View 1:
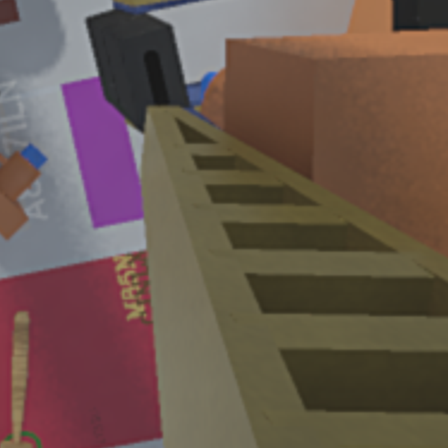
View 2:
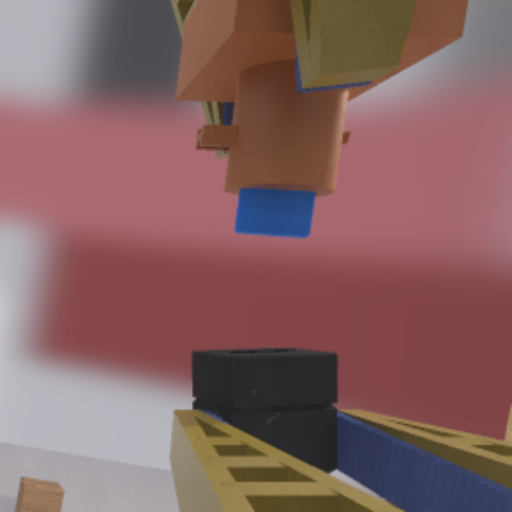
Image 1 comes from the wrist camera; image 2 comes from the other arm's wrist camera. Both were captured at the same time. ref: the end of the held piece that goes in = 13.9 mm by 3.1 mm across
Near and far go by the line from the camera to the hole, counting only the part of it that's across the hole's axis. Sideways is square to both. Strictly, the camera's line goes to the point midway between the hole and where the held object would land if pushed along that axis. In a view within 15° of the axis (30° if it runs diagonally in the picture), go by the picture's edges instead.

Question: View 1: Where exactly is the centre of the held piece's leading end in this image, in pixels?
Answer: (209, 108)
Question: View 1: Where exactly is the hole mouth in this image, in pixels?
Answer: (156, 79)
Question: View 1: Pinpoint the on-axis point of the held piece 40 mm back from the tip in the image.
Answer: (381, 182)
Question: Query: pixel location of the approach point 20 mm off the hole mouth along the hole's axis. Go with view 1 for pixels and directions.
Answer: (201, 111)
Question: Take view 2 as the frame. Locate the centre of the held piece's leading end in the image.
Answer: (271, 235)
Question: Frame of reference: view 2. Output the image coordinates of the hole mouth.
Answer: (261, 351)
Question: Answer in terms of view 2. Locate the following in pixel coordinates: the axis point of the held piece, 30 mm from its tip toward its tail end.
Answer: (292, 82)
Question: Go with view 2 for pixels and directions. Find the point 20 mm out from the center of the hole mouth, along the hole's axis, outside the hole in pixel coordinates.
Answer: (261, 252)
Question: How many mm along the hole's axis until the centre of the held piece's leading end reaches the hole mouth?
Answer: 23.5 mm
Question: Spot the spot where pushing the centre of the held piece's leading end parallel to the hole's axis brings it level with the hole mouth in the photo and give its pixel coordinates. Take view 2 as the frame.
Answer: (270, 351)
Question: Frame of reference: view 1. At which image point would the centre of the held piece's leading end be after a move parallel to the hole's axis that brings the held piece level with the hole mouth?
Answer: (155, 71)
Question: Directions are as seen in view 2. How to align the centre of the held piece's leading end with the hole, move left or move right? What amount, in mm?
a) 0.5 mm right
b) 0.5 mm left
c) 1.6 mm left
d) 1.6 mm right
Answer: c
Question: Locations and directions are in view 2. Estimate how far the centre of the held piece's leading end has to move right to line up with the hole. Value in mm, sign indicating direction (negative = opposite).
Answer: -1.6
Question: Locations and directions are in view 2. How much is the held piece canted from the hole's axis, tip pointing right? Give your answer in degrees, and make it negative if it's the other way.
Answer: -6
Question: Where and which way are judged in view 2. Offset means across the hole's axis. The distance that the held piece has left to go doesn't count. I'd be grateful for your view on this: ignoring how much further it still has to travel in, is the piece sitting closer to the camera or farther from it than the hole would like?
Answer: farther
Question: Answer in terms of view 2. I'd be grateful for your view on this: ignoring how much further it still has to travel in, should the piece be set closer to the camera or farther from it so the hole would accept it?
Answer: closer
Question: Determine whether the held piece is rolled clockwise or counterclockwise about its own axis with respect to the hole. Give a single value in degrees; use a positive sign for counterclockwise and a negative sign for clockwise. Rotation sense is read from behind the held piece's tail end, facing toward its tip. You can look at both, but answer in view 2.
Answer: -15
